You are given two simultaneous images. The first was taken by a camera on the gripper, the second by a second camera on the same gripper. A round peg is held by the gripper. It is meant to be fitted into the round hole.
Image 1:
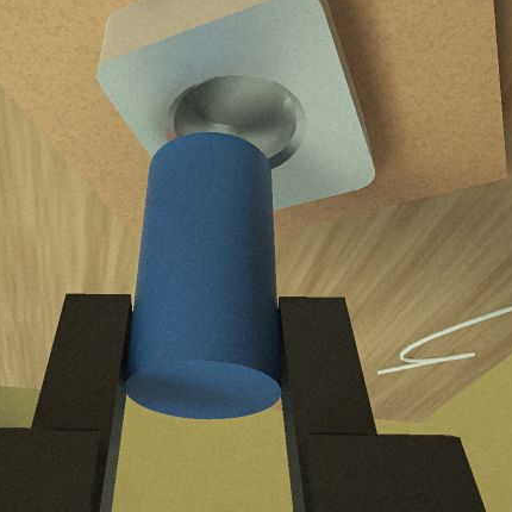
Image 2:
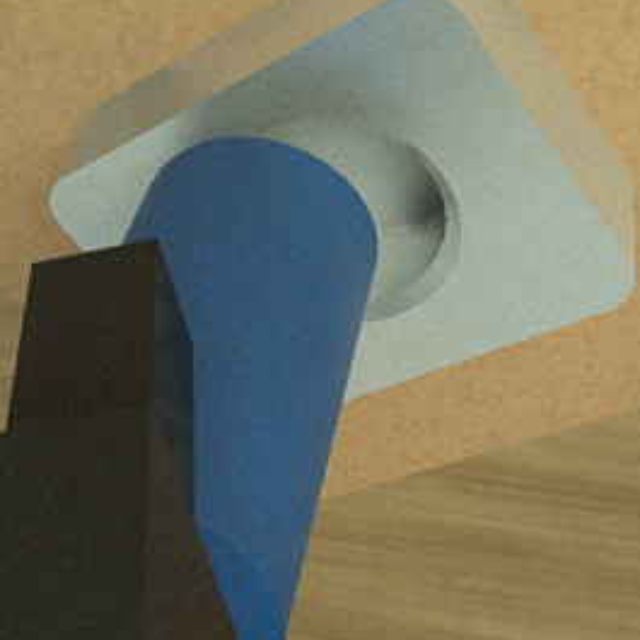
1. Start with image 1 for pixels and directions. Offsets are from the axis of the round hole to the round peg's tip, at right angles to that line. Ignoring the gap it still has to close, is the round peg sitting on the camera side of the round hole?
No
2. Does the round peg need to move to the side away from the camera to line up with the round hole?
No
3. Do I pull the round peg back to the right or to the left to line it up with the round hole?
right
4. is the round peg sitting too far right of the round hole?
no
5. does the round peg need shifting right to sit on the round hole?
yes
